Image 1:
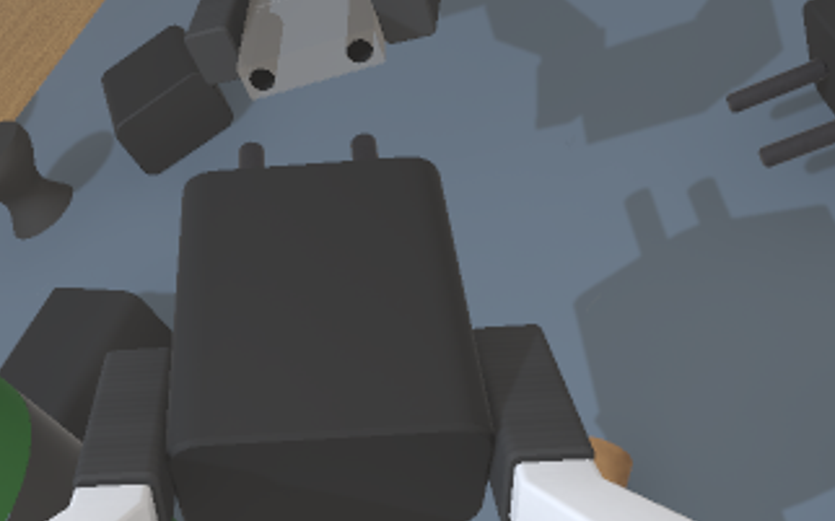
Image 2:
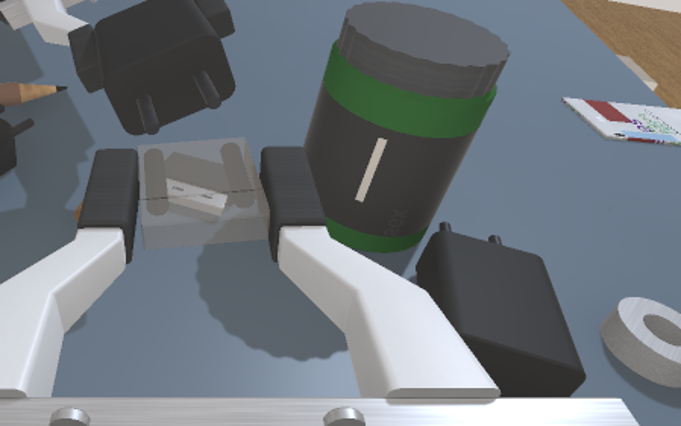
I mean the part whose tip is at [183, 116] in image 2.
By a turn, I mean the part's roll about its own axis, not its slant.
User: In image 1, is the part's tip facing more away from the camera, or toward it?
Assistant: away
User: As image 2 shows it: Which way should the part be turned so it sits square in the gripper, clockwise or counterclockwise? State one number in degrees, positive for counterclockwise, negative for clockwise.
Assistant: 0
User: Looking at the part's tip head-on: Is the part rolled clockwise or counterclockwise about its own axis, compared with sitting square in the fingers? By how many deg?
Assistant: 0 degrees
